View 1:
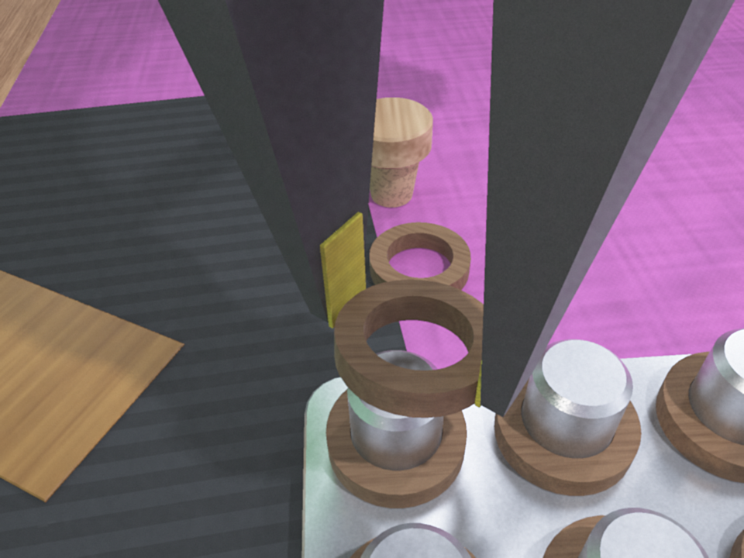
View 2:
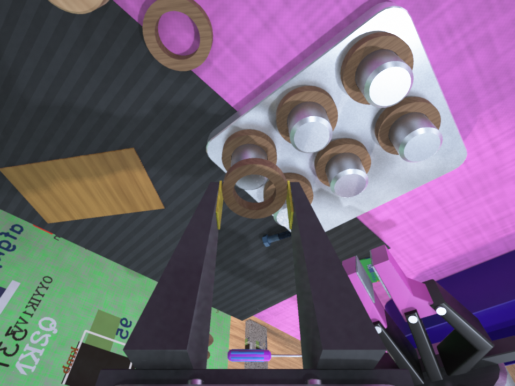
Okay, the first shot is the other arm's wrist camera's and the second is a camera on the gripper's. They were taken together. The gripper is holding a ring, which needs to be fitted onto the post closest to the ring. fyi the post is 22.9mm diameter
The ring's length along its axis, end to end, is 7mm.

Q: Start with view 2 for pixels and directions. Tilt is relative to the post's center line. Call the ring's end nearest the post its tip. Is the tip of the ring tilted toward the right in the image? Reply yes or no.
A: yes
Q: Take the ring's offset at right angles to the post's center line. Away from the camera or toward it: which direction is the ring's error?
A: Toward the camera.
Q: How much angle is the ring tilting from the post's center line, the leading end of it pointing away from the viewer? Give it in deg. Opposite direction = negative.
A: 8
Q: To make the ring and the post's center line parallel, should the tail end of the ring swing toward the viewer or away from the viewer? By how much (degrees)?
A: 8° away
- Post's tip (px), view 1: (396, 383)
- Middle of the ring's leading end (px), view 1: (415, 355)
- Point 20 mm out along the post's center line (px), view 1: (396, 326)
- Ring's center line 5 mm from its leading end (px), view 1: (417, 338)
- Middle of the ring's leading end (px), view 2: (254, 185)
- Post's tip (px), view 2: (248, 177)
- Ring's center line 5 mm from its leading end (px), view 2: (254, 190)
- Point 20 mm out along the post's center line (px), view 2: (248, 200)
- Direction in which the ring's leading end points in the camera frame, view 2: [0.03, -0.55, 0.83]
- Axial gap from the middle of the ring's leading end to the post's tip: 10.3 mm
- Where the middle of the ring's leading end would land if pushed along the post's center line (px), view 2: (254, 174)
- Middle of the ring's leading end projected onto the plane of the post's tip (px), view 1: (414, 383)
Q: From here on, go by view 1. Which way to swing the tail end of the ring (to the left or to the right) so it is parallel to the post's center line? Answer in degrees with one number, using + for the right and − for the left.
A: -3
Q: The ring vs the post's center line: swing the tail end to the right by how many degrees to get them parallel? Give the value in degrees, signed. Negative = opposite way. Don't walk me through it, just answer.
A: -3
